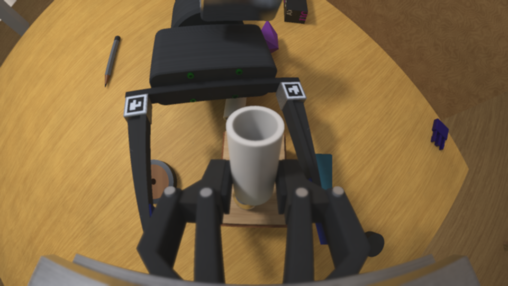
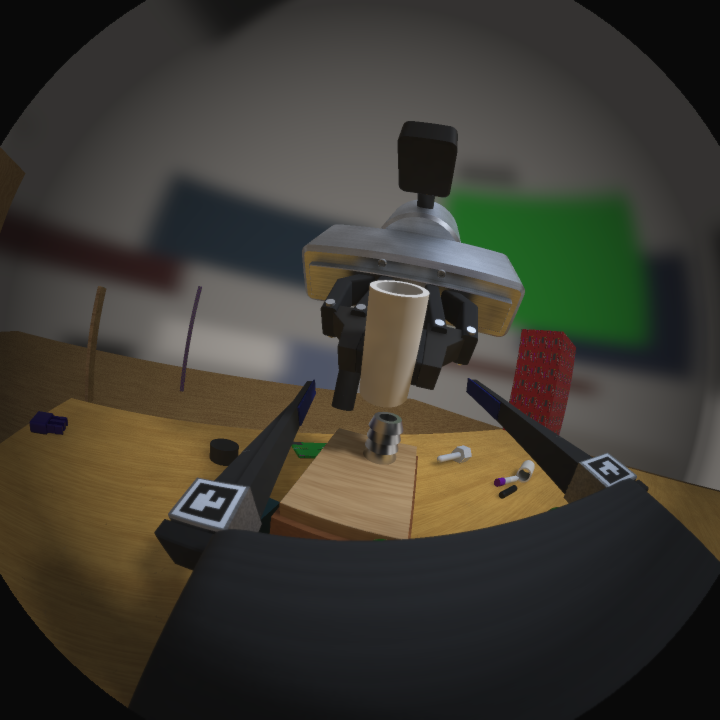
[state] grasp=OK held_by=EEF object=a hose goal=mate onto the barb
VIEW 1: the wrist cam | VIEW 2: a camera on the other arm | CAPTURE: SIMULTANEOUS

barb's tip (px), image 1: [246, 194]
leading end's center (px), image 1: [253, 187]
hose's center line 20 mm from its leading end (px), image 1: [254, 166]
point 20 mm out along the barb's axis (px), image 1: [245, 188]
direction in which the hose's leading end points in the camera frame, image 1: [-0.01, 0.67, 0.75]
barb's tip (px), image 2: [388, 417]
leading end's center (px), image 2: [383, 391]
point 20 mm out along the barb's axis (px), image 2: [396, 376]
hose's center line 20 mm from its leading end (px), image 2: [390, 352]
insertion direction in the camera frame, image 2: [-0.16, 0.97, 0.20]
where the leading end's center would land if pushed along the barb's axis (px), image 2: [378, 416]
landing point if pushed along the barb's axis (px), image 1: [253, 191]
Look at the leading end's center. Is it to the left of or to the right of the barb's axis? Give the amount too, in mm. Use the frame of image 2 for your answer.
left, 4.4 mm
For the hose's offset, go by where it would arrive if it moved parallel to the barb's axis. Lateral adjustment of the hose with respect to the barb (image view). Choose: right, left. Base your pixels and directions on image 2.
Right
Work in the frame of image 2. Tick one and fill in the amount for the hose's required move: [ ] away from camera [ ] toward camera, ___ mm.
Away from camera, 1.5 mm
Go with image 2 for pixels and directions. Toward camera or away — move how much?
1.5 mm away from the camera.
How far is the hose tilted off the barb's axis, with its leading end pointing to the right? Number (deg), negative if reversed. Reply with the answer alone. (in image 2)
1
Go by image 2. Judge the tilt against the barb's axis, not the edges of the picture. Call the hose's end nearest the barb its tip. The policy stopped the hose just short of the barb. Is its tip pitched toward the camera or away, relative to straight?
Its tip is pitched away from the camera.
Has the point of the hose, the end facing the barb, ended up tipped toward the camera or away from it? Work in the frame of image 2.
Away from it
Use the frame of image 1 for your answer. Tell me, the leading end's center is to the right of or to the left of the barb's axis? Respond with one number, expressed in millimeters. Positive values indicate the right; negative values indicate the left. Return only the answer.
4.3
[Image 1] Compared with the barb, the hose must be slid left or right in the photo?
Left
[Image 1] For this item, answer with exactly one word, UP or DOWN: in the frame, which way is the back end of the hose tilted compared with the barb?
UP
